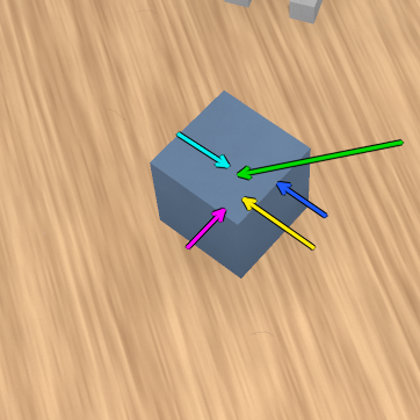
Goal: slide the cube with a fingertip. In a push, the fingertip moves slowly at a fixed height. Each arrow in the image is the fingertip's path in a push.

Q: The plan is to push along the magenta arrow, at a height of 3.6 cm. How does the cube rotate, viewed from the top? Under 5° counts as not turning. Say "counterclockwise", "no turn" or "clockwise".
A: counterclockwise
